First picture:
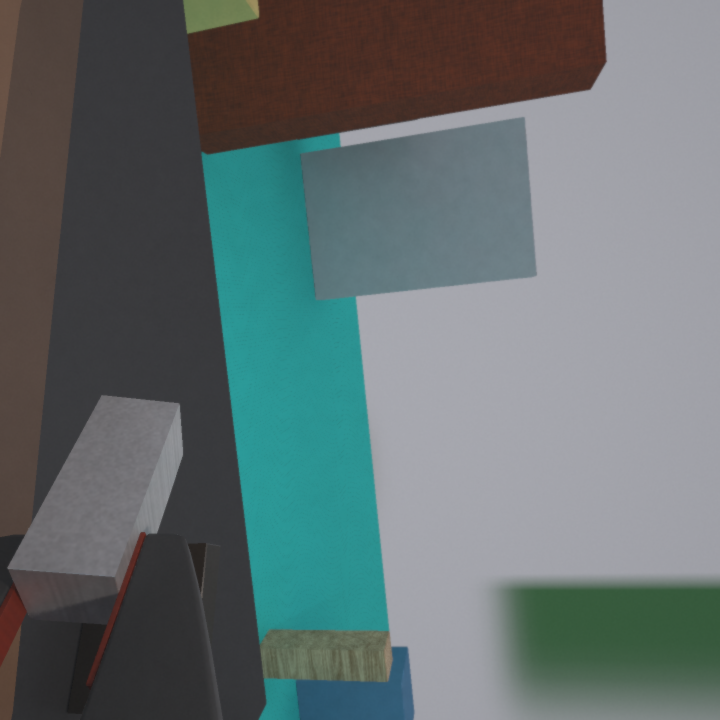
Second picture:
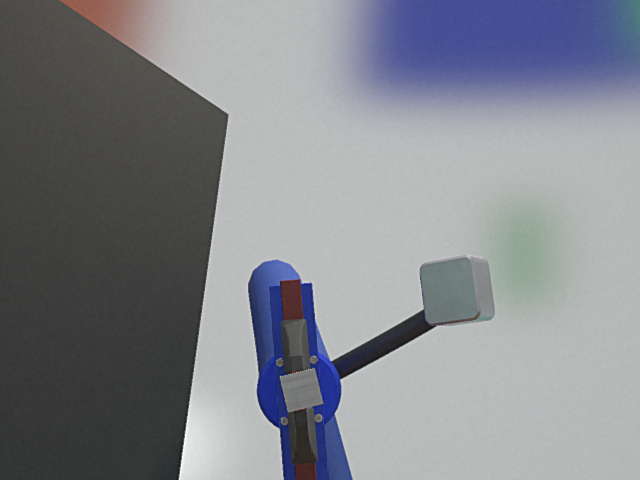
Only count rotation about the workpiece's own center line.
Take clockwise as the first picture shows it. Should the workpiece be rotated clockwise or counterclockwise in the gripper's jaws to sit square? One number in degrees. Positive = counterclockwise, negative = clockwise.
9
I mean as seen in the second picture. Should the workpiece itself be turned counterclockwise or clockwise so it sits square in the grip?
Clockwise
